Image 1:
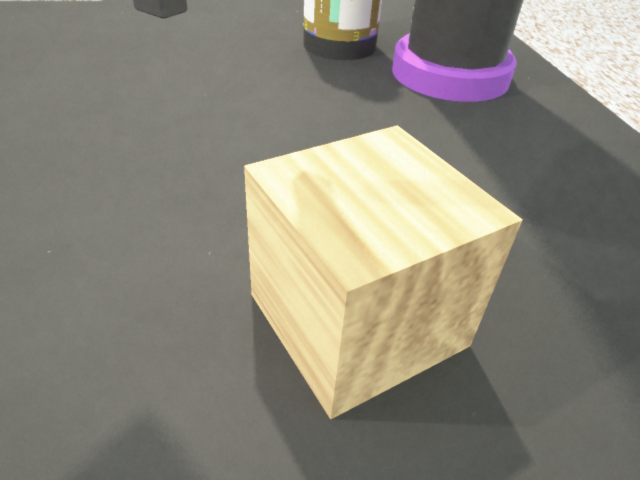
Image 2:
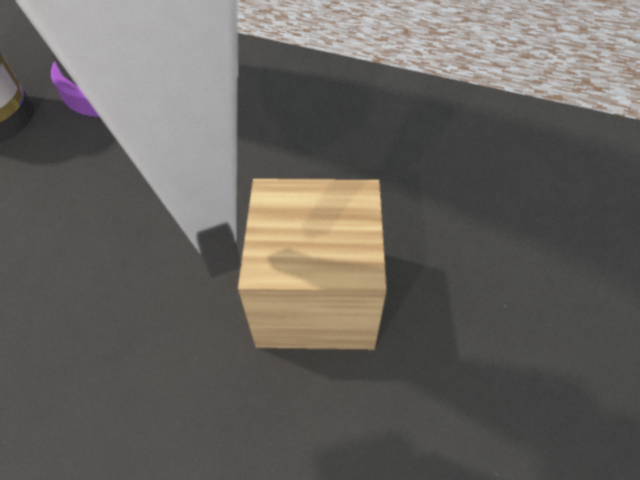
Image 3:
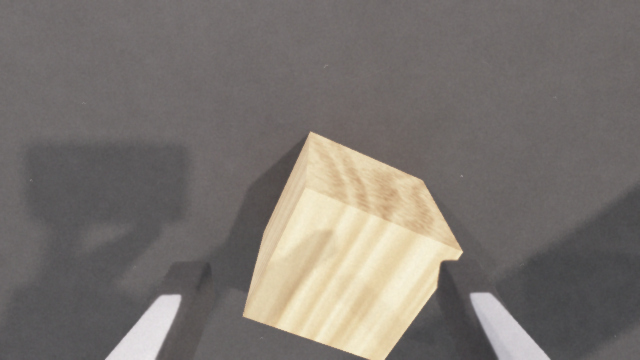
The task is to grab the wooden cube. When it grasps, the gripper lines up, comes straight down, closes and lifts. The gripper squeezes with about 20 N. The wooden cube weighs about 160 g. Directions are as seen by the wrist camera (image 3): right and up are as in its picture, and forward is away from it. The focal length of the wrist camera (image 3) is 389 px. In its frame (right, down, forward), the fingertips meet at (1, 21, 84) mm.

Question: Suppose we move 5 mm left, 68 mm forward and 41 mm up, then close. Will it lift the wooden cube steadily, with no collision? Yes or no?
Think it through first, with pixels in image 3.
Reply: Open fingertips: (248, 129) and (371, 127)
Their height above the table: 39 mm
Way in: clear.
Between the pads: nothing. They close 10 mm to the side of it.
Answer: No

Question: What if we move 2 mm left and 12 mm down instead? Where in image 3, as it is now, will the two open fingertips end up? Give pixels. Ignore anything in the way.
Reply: (203, 337) and (426, 336)

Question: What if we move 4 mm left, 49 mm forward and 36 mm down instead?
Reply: (241, 349) and (381, 348)
